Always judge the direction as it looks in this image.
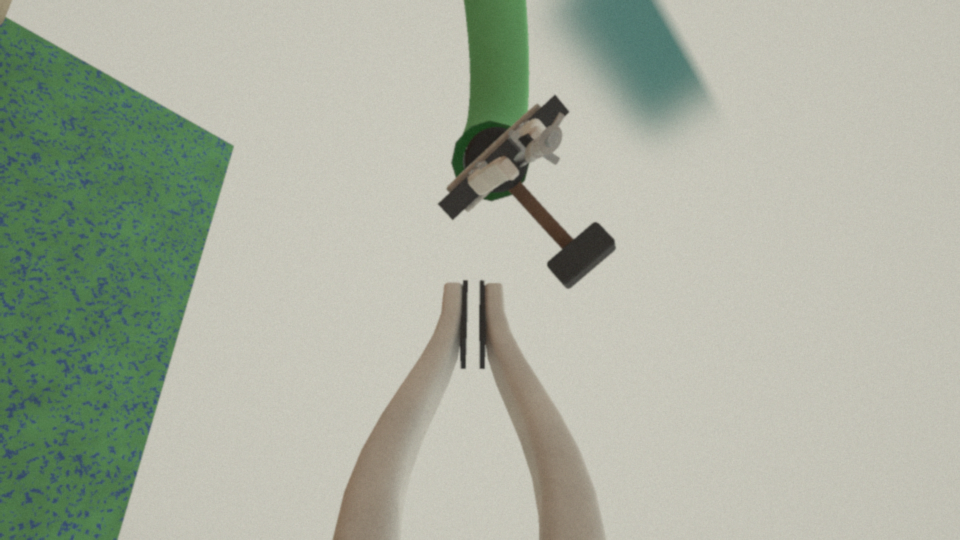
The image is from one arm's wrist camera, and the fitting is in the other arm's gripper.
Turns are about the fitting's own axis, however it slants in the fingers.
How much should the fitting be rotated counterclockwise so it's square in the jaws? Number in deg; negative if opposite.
-16
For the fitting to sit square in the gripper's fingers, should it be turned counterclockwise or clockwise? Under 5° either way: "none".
clockwise
